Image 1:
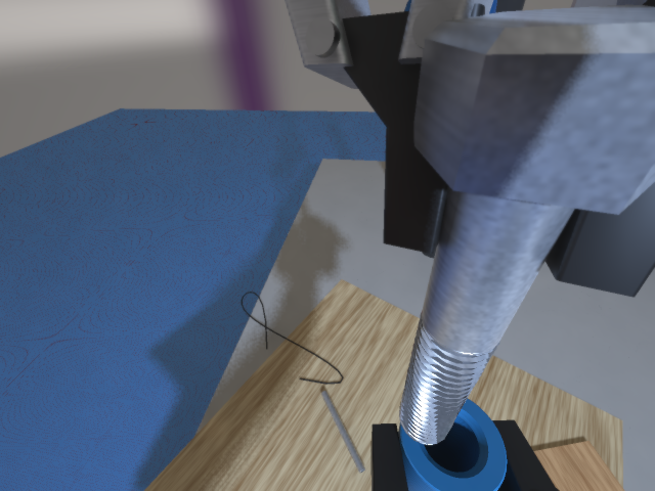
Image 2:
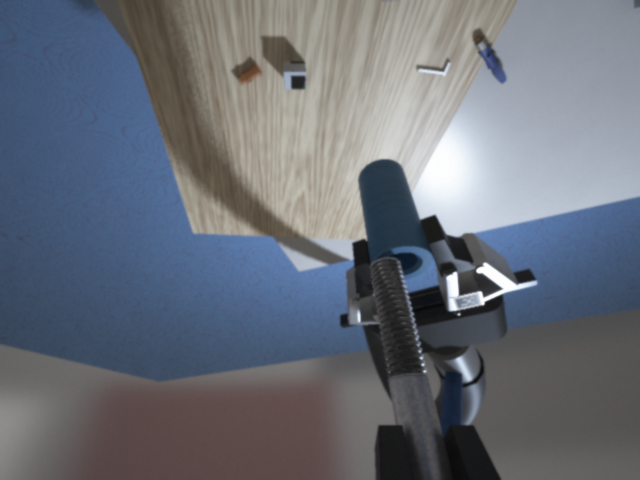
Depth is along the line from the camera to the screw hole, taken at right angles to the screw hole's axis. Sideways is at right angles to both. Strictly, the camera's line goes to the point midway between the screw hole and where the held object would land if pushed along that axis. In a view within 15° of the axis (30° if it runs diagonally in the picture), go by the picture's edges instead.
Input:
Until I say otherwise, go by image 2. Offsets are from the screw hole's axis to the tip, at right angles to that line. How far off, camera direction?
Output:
4.0 mm too close to the camera.
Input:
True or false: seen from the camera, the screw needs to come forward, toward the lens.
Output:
False
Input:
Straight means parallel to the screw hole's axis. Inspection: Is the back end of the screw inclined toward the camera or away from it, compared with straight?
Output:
The back end is inclined 5° away from the camera.
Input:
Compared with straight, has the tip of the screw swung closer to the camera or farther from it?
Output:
closer
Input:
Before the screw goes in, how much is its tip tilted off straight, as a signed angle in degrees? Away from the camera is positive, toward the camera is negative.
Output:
-5°
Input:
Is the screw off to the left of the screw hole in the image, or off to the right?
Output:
It's off to the left.
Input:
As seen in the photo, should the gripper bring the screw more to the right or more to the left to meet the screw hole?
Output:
It should bring it more to the right.
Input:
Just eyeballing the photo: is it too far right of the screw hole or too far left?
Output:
It's too far left.
